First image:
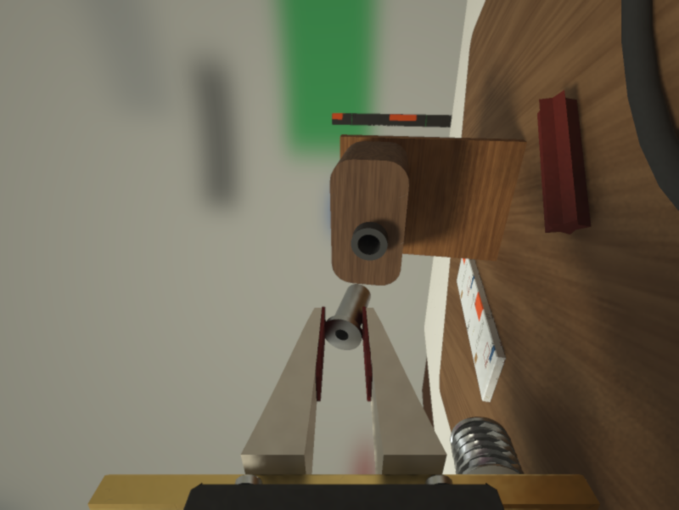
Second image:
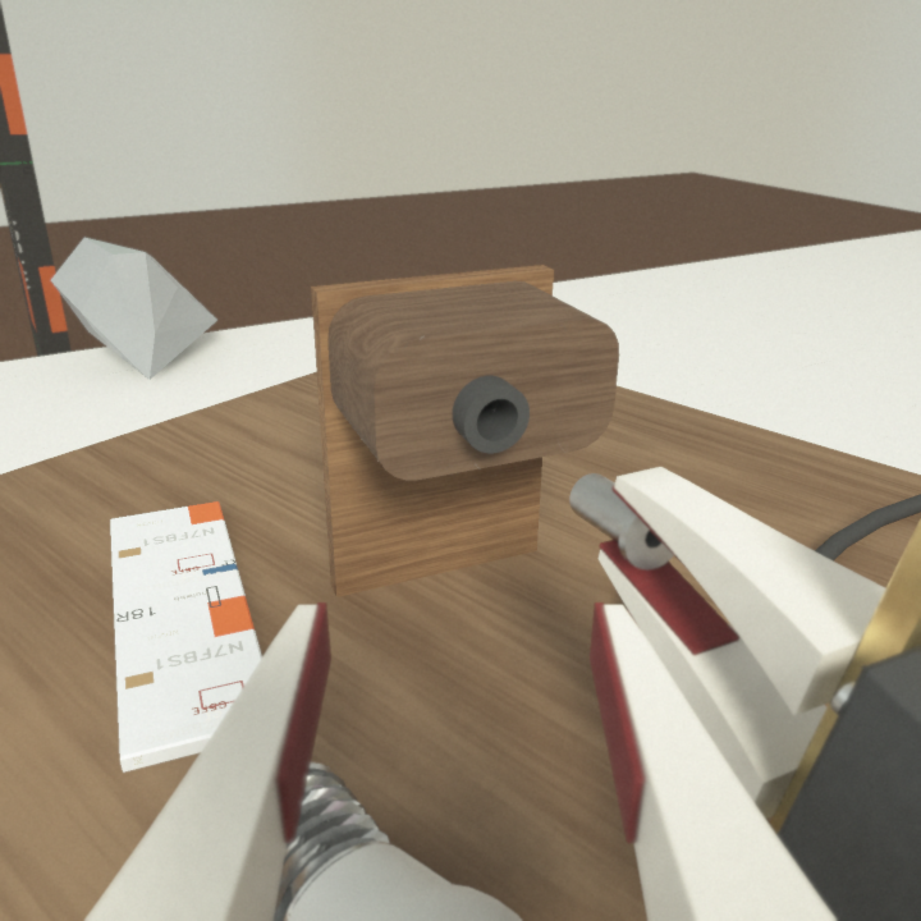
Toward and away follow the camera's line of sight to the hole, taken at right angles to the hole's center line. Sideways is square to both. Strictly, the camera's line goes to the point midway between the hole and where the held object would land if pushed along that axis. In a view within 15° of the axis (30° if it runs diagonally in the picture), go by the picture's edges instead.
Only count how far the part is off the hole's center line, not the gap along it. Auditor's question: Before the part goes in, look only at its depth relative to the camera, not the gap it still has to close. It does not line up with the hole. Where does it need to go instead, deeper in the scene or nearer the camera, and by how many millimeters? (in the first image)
Deeper in the scene, 1.0 mm

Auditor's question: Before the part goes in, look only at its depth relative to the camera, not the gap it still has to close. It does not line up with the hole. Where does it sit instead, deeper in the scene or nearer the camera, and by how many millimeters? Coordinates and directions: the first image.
Nearer the camera, 1.0 mm

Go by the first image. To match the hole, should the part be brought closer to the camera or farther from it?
Farther

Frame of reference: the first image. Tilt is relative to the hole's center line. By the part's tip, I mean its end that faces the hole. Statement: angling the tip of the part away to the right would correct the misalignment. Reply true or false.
false
